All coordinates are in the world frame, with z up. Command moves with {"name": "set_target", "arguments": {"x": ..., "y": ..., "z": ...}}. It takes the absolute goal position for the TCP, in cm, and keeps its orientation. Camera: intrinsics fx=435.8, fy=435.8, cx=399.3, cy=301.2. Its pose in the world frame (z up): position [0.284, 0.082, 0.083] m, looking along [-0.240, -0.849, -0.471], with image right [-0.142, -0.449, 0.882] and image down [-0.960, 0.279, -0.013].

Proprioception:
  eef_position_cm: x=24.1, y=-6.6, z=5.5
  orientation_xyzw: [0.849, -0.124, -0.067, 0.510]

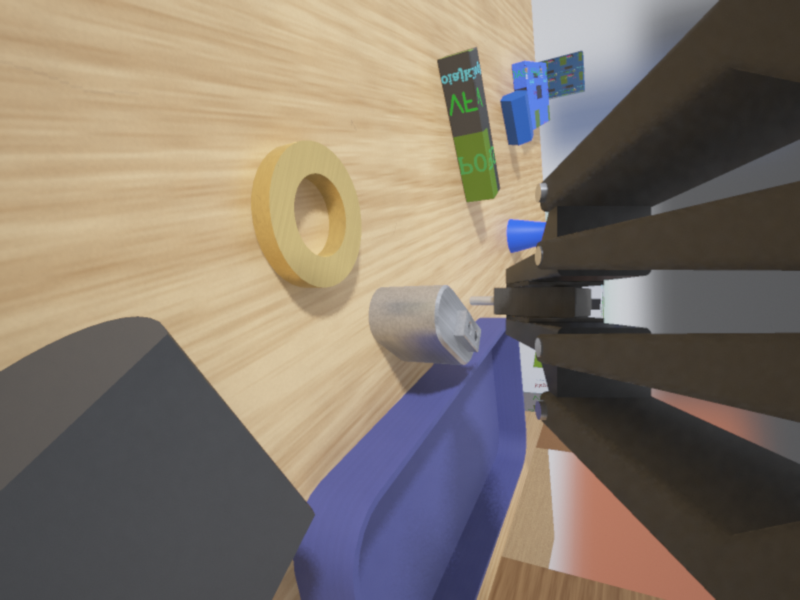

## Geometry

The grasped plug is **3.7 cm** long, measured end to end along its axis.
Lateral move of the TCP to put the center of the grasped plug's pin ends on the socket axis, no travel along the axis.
{"name": "set_target", "arguments": {"x": 22.9, "y": -6.7, "z": 5.5}}
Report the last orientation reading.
[0.849, -0.124, -0.067, 0.510]
